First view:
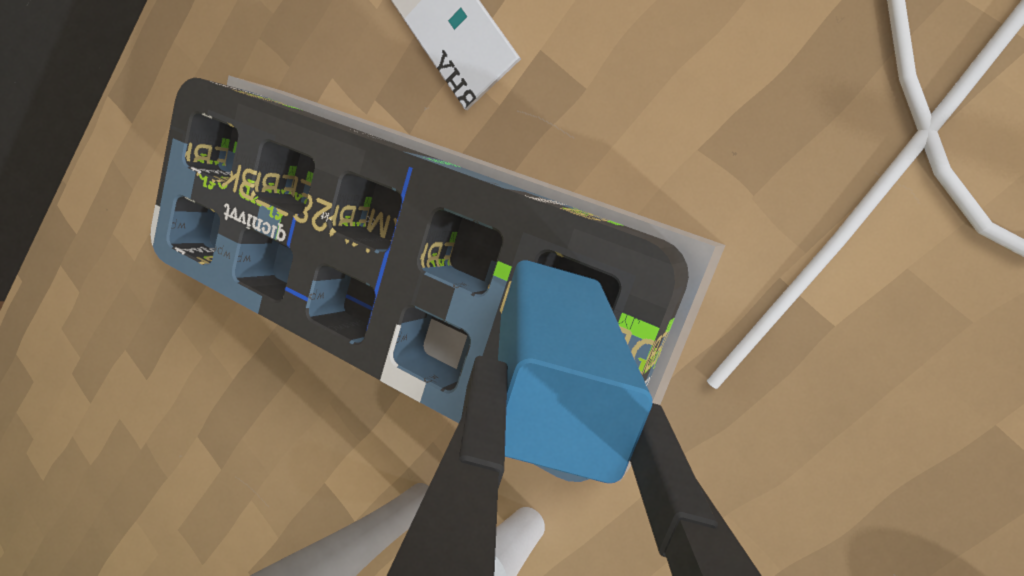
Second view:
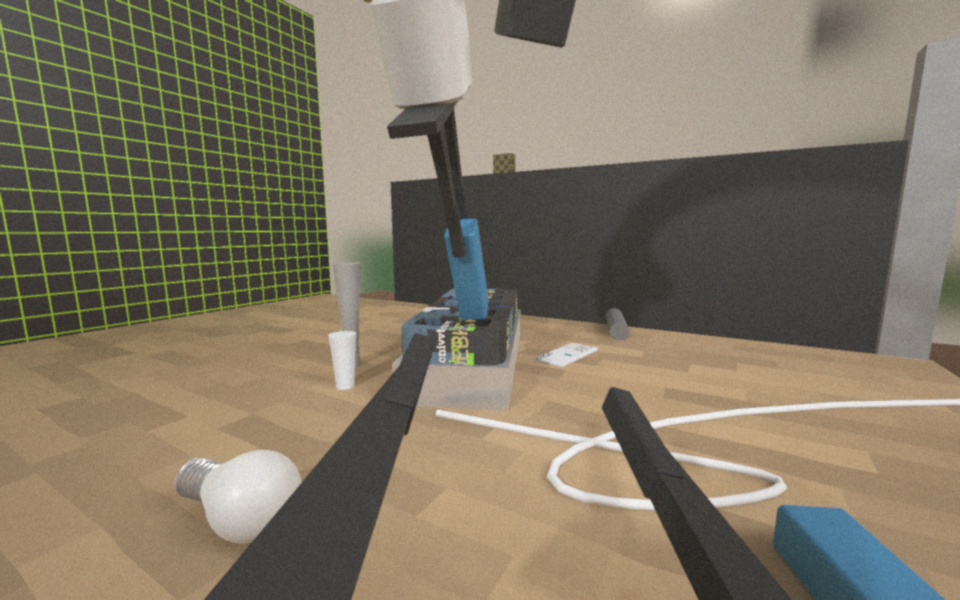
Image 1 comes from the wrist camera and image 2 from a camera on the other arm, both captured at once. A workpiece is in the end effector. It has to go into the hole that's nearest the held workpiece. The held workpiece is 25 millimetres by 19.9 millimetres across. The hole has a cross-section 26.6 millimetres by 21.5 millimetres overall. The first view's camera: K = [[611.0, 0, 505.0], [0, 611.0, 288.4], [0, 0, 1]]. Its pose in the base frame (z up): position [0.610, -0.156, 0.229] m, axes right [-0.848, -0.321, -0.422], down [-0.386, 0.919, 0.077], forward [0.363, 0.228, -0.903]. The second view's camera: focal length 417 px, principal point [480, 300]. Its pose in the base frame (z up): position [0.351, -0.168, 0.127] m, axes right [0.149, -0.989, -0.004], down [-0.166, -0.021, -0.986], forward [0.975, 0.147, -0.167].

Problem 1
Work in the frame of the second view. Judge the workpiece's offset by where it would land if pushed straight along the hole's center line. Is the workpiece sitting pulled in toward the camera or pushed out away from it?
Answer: Pushed out away from the camera, 2 mm.
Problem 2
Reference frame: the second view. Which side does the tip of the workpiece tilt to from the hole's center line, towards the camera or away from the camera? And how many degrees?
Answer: away, 25.7 deg
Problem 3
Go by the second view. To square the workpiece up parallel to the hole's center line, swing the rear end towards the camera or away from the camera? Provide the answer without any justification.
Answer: away
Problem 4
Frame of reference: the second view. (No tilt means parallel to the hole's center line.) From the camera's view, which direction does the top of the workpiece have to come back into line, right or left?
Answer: Right
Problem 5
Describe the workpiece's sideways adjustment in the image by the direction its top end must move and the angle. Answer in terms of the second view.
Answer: Right, 7.3°
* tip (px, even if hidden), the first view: [550, 302]
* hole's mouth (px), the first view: [568, 298]
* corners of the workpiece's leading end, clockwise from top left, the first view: [519, 260], [600, 283], [580, 342], [501, 320]
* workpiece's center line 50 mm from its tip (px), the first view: [563, 377]
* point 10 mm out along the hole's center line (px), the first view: [556, 301]
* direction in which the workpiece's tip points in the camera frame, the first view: [0.02, -0.29, 0.96]
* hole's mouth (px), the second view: [475, 321]
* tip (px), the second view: [474, 309]
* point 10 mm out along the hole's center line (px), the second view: [475, 309]
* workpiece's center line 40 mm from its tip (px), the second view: [467, 264]
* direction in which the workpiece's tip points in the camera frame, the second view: [0.13, 0.81, 0.58]
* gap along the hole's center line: 9 mm
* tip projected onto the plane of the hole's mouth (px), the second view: [474, 321]
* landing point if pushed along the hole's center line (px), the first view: [561, 299]
